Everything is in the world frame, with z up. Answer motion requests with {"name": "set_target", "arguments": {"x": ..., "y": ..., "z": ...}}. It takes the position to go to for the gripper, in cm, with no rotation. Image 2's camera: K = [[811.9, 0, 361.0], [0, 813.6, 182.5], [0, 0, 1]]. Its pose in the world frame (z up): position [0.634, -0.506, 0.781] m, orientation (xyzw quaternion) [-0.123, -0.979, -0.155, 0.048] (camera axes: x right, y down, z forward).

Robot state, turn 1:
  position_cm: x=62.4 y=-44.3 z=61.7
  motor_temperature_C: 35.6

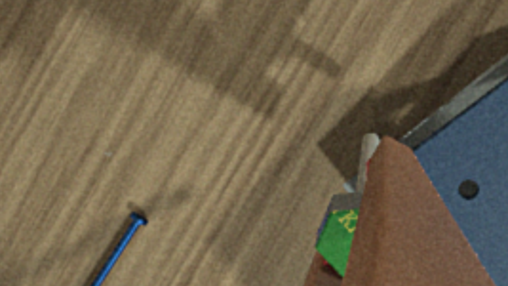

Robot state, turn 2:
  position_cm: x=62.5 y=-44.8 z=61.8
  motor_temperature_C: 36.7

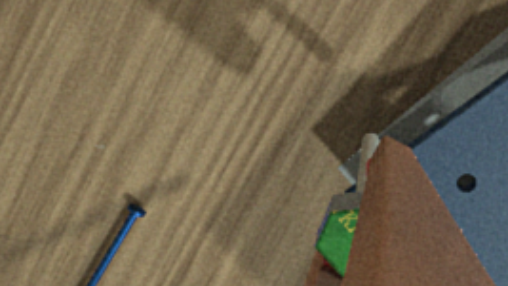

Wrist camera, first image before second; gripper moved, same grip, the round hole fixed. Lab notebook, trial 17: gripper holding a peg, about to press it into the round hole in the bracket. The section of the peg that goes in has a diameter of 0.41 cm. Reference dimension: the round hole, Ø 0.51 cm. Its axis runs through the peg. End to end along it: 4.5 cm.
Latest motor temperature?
36.7 C
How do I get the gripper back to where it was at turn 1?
{"name": "set_target", "arguments": {"x": 62.4, "y": -44.3, "z": 61.7}}
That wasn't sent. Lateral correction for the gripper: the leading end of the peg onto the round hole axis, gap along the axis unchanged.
{"name": "set_target", "arguments": {"x": 60.5, "y": -43.1, "z": 62.0}}
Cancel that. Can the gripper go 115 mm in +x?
{"name": "set_target", "arguments": {"x": 74.0, "y": -44.8, "z": 61.8}}
